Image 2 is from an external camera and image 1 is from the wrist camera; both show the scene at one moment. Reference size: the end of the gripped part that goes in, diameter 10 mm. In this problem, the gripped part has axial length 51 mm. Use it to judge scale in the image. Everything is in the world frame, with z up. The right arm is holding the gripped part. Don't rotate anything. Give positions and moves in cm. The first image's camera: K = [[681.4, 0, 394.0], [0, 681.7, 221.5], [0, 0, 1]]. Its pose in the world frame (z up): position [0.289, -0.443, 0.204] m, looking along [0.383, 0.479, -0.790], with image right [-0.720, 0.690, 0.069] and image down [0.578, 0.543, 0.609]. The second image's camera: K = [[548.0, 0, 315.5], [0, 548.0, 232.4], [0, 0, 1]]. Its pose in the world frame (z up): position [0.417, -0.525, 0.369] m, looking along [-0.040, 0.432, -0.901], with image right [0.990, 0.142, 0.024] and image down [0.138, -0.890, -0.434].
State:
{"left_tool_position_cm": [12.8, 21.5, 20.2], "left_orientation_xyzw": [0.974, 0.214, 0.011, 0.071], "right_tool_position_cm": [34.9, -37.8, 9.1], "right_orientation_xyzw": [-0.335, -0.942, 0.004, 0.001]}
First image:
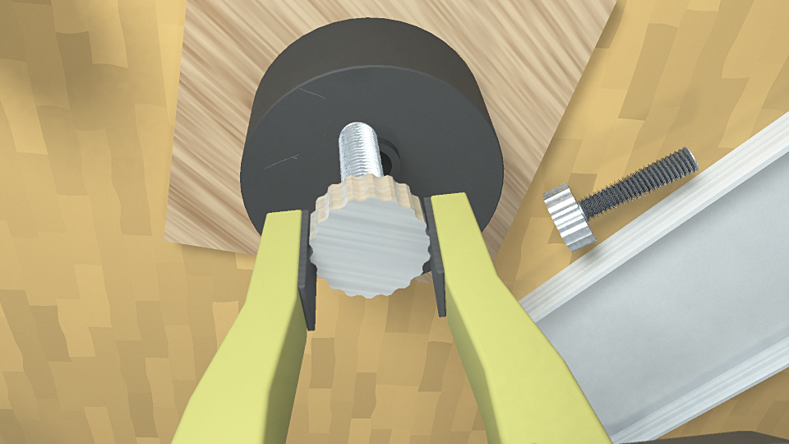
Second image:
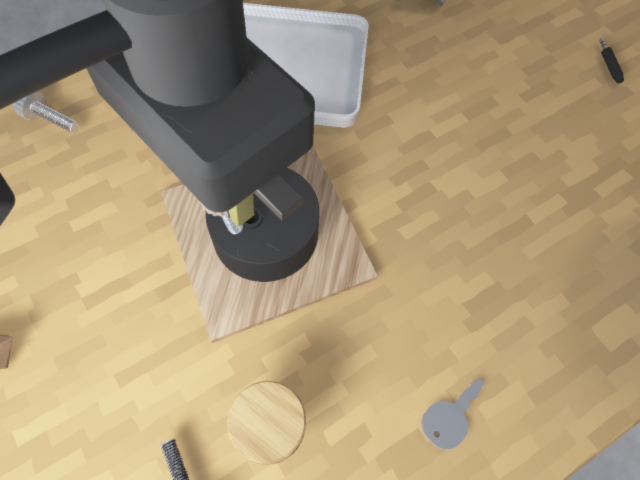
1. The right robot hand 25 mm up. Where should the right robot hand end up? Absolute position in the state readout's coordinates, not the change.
[34.9, -37.8, 11.6]
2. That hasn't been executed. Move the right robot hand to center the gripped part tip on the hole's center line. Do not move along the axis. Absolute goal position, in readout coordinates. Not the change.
[35.6, -36.5, 9.1]
